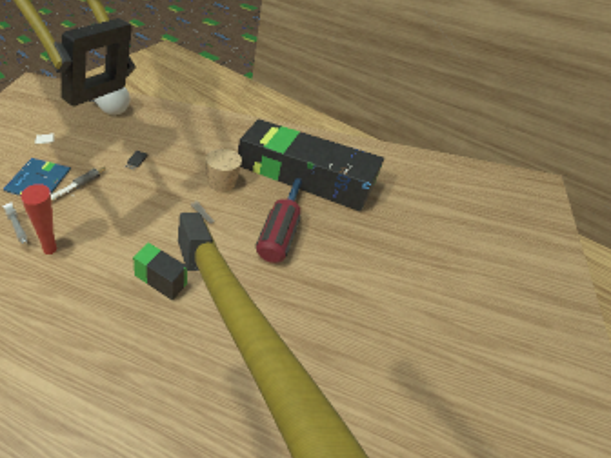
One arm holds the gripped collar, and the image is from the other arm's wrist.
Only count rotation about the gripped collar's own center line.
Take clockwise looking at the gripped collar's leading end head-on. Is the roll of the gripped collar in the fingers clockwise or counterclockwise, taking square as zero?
Counterclockwise
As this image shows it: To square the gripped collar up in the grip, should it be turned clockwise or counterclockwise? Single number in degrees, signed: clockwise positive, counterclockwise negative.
+19
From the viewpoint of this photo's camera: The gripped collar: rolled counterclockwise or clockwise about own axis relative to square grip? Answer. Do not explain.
Counterclockwise
